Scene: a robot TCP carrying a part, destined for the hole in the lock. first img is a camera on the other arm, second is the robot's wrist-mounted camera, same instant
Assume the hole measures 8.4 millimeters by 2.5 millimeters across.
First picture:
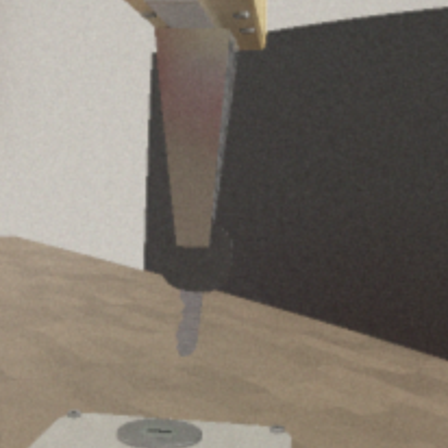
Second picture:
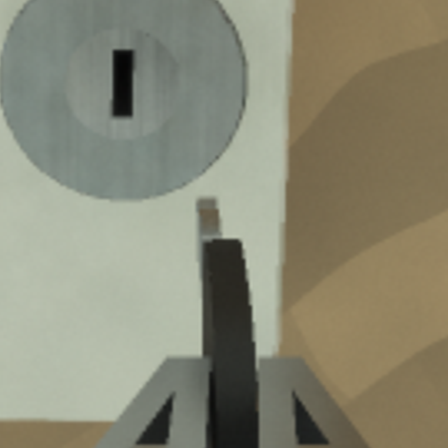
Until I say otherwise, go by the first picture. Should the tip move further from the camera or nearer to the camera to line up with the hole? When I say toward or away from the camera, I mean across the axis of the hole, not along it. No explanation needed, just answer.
nearer
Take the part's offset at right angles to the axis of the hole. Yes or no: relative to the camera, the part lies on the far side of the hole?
Yes
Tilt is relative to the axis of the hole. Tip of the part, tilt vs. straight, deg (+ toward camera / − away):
3.0°
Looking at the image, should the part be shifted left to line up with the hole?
Yes
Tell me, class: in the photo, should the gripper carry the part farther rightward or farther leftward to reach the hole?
It should carry it farther leftward.
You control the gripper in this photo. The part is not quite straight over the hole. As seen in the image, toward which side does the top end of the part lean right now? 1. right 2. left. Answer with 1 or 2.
1
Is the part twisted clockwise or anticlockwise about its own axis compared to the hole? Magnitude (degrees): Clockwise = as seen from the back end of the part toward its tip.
anticlockwise, 1.8°
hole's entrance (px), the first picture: [159, 431]
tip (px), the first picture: [184, 356]
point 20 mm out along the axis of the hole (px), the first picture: [160, 374]
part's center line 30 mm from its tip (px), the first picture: [194, 269]
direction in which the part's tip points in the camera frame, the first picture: [-0.13, 0.96, 0.25]
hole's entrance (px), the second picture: [122, 84]
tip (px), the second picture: [205, 211]
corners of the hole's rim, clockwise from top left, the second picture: [112, 49], [133, 50], [132, 118], [111, 117]
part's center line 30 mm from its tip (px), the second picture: [223, 373]
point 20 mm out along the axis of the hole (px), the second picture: [108, 138]
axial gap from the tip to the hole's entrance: 24.3 mm
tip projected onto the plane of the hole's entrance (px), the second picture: [208, 136]
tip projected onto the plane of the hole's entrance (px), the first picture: [181, 423]
